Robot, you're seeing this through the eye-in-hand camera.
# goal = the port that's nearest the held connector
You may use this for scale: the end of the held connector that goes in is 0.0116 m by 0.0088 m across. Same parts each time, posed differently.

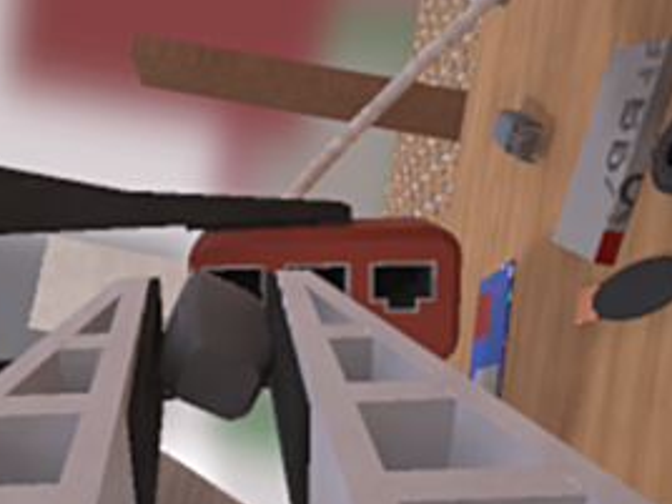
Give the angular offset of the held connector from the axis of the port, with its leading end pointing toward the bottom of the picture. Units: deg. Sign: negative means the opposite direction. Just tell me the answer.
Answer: -1
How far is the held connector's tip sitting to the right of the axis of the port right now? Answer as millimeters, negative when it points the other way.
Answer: -3.0
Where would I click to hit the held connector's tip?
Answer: [213, 294]
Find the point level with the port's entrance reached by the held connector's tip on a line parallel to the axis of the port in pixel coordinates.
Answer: [219, 275]

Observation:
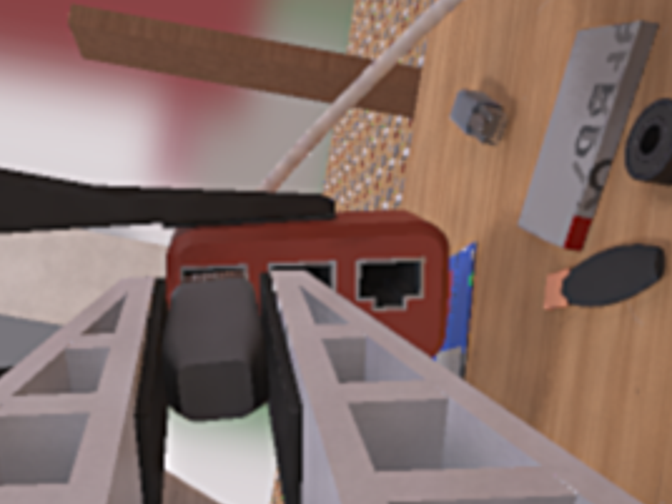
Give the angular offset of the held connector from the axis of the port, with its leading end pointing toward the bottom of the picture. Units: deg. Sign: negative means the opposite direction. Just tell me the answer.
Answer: -2
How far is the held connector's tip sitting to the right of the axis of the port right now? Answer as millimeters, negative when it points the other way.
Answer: +0.1
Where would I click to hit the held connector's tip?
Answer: [215, 288]
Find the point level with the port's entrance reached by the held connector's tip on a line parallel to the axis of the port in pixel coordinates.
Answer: [215, 278]

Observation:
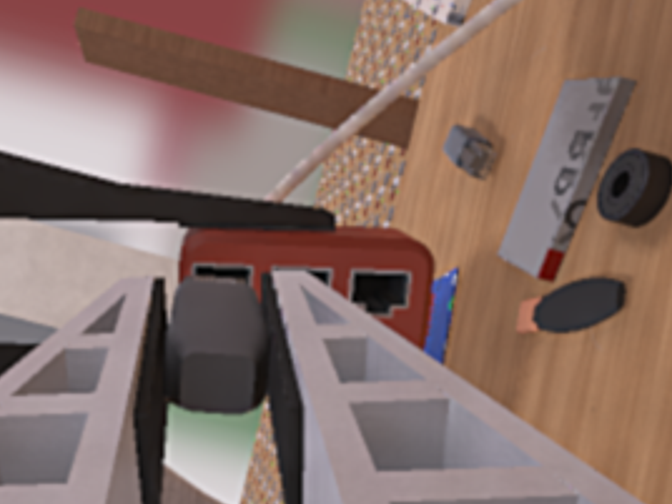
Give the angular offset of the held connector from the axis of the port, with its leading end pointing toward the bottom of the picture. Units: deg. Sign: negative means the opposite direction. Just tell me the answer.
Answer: 0
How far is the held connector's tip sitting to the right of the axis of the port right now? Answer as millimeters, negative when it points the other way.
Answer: -2.2
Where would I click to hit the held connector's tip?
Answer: [213, 294]
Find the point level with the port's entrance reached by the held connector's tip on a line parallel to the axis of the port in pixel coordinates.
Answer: [212, 268]

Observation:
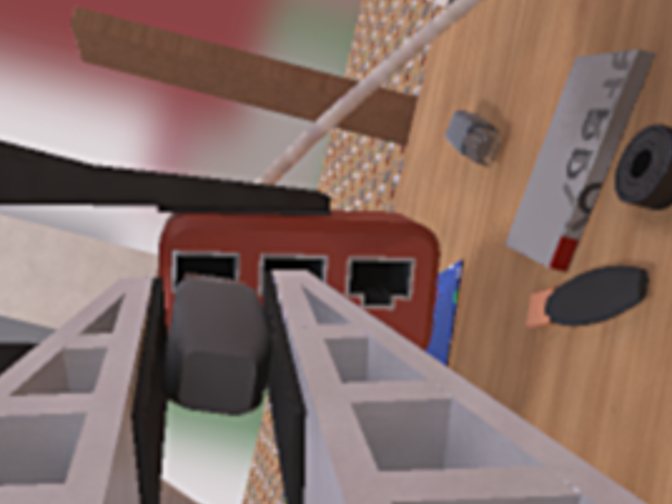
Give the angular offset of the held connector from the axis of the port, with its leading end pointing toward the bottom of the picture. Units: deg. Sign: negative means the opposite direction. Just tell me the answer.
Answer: 0
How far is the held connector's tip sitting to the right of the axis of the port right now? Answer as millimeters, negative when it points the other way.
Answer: +1.4
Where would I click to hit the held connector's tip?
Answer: [213, 294]
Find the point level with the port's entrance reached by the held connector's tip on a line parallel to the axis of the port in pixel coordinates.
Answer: [212, 283]

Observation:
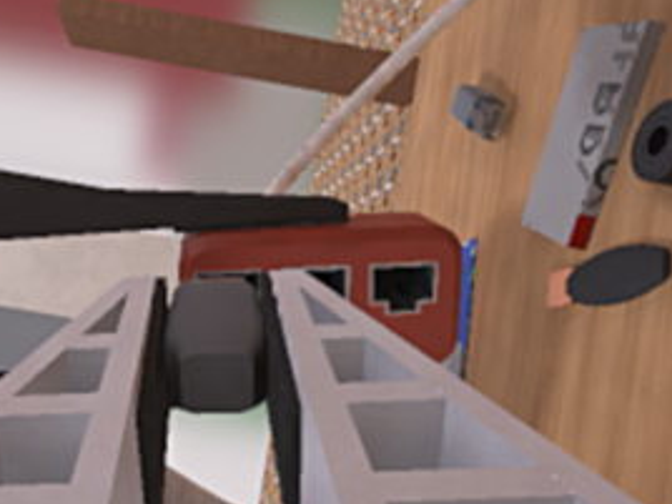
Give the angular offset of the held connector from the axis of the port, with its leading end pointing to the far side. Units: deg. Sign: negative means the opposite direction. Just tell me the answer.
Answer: +2
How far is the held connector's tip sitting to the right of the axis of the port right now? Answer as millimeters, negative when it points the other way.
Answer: -2.9
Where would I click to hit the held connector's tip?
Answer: [213, 294]
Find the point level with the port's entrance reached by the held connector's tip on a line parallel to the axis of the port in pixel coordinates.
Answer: [212, 283]

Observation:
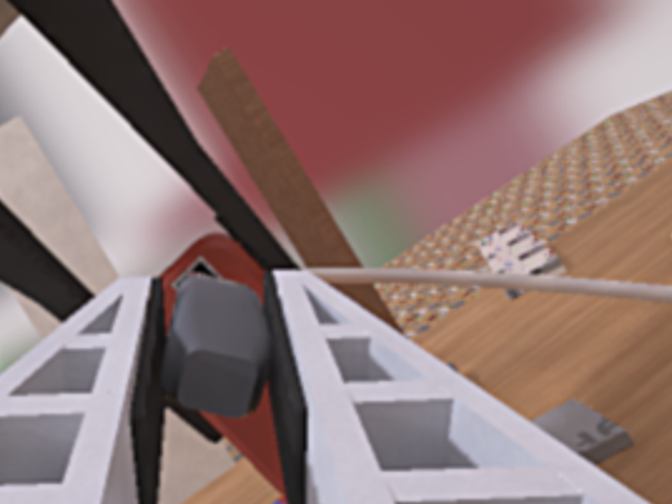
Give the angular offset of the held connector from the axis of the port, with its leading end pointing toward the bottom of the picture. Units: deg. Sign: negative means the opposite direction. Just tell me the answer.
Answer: -8
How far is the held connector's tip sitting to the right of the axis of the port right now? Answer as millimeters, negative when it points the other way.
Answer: +1.4
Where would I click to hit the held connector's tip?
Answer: [213, 294]
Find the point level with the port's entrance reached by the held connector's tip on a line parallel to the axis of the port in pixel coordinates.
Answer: [215, 287]

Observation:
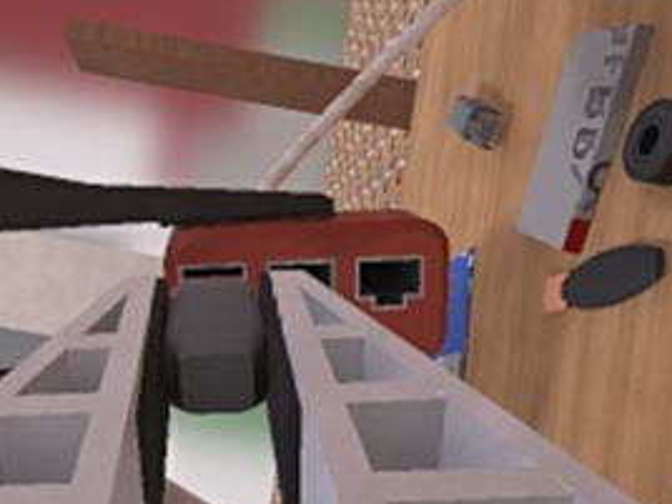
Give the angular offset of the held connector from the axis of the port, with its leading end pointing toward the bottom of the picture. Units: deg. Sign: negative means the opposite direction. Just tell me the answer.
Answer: 0
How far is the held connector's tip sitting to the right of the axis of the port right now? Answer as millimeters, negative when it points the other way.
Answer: 0.0
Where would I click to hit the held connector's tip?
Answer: [213, 294]
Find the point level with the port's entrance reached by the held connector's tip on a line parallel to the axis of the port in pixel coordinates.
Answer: [213, 285]

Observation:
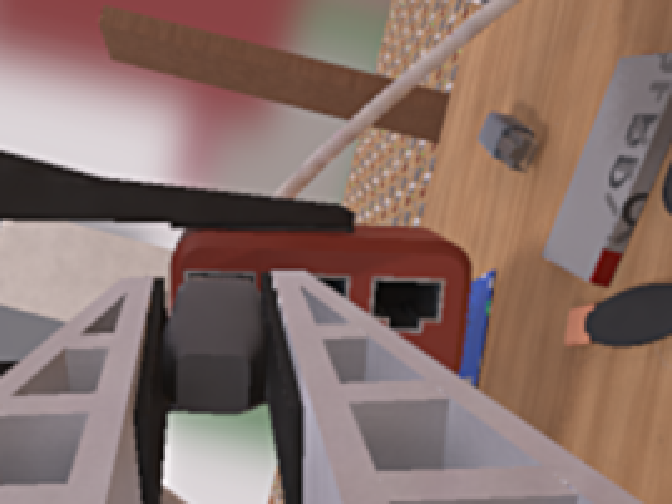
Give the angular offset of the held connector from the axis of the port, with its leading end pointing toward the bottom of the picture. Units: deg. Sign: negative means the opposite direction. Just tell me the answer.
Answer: 0
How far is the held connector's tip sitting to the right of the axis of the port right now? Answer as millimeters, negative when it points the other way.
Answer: 0.0
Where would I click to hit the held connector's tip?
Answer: [219, 293]
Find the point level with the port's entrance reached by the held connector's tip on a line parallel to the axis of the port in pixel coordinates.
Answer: [219, 293]
